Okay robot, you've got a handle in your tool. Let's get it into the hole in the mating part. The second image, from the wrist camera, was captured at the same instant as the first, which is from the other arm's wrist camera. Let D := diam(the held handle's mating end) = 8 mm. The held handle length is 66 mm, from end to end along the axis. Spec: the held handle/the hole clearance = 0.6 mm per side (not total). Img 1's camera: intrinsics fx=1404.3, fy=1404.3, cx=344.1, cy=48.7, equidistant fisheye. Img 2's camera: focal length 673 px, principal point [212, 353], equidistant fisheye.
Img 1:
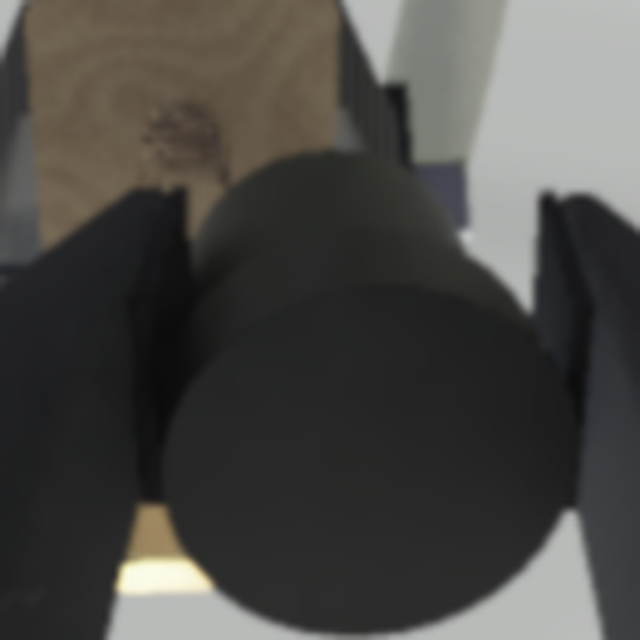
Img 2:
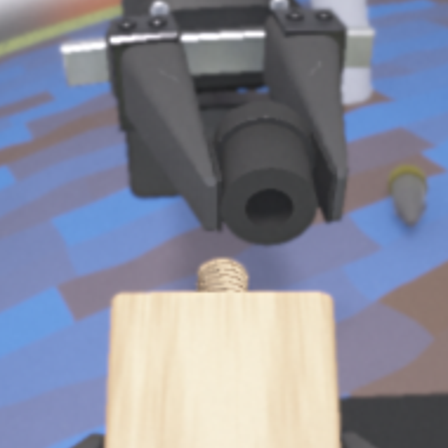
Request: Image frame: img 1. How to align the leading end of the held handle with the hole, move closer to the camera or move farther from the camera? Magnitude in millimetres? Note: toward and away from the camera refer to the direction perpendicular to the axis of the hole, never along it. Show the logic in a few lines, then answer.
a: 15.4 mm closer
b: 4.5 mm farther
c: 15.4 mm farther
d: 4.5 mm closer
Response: Tip at [187, 217], hole at [326, 280]
Gap along the axis ≈ 25.0 mm
Pushed straight in, it lands at [190, 357]
Its miss has a component of 60.3 px farther from the camera
Scale that way ≈ 13.46 px/mm
Offset = 60.3 / 13.46 = 4.5 mm
Final answer: d
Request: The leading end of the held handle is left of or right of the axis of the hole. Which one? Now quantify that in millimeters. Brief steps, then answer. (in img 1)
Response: Tip at [187, 217], hole at [326, 280]
Gap along the axis ≈ 25.0 mm
Pushed straight in, it lands at [190, 357]
Its miss has a component of 145.1 px left
Scale that way ≈ 15.1 px/mm
Offset = 145.1 / 15.1 = 9.6 mm
Final answer: Left, 9.6 mm
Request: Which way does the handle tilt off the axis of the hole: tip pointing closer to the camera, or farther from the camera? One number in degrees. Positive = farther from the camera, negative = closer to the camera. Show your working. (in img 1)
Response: Tip at [187, 217]
50 mm back along its center line: [181, 10]
If it were straight, that would be at [185, 55]
The difference has a component of 46.8 px closer to the camera
At about 8.31 px/mm, that's 46.8 / 8.31 = 5.6 mm
Its tail end leans asin(5.6 / 50) = 6° that way, so its tip points farther from the camera
Final answer: 6
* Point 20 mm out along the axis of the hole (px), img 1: [301, 174]
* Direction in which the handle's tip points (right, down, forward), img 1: [0.12, 0.37, -0.92]
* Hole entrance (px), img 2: [269, 208]
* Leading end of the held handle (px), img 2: [222, 275]
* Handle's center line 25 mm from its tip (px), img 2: [222, 414]
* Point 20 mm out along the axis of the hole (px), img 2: [276, 279]
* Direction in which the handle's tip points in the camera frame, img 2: [0.01, -0.82, 0.58]
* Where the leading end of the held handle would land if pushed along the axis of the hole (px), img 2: [221, 185]
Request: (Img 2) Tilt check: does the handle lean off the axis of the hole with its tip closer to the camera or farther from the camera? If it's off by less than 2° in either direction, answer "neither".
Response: Closer
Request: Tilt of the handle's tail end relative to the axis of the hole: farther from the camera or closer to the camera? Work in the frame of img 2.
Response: Farther
